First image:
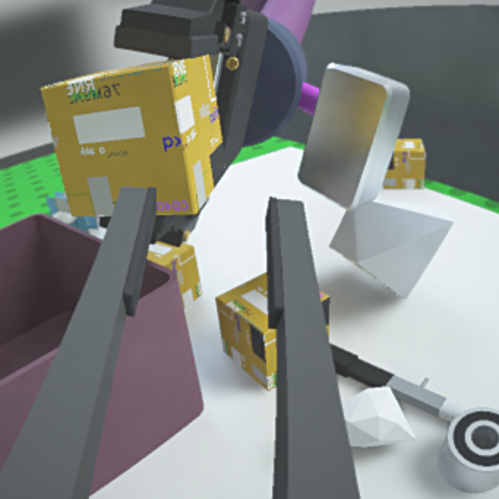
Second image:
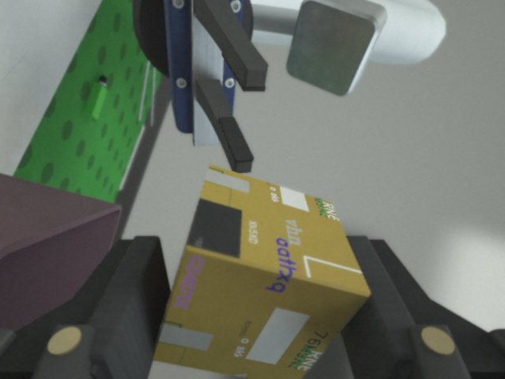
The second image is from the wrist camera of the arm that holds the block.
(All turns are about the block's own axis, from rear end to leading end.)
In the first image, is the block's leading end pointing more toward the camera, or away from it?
toward
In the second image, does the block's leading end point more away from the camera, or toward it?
away
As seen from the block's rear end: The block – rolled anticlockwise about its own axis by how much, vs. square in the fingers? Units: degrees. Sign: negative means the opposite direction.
-19.5
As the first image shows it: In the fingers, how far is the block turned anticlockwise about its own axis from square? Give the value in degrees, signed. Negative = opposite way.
+19.5
